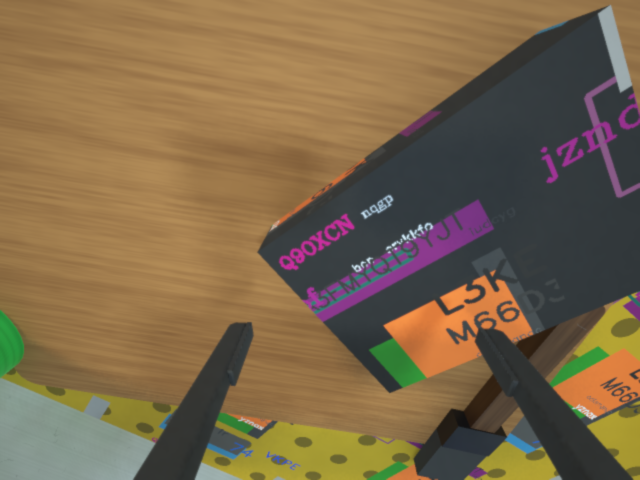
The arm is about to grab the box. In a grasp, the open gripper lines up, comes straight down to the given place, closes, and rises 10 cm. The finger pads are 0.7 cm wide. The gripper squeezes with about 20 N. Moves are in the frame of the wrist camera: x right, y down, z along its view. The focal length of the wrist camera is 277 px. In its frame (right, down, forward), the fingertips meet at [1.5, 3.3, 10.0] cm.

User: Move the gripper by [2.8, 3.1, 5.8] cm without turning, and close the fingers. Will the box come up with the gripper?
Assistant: No.

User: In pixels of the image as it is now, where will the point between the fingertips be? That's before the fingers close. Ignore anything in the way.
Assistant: [396, 352]

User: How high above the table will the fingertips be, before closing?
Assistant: 1.8 cm
